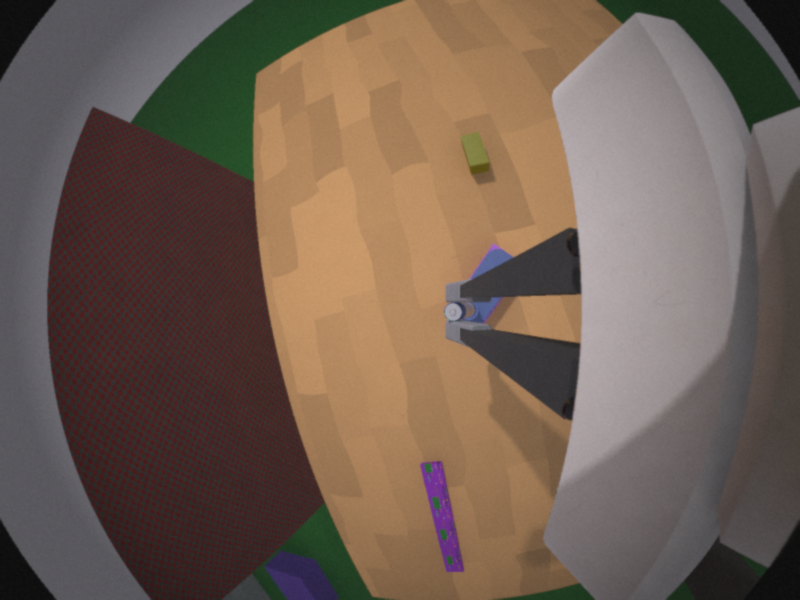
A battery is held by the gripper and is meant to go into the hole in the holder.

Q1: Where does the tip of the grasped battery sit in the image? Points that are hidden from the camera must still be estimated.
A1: [467, 309]
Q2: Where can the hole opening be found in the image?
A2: [468, 310]
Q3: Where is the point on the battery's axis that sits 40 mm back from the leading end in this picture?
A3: [454, 311]
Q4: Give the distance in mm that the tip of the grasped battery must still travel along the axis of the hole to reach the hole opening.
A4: Unclear from nearly end-on: probably 15 to 39 mm. A side view would settle it.
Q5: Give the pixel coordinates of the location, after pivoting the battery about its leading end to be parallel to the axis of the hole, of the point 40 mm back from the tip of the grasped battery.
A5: [464, 310]
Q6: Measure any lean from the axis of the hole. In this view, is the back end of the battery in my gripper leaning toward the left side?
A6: Yes
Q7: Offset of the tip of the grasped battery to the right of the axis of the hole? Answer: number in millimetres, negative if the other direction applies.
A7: 1
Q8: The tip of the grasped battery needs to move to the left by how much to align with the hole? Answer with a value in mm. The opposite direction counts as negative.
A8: 1
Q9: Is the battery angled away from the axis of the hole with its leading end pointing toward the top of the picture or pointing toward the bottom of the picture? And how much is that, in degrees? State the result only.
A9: up, 1°
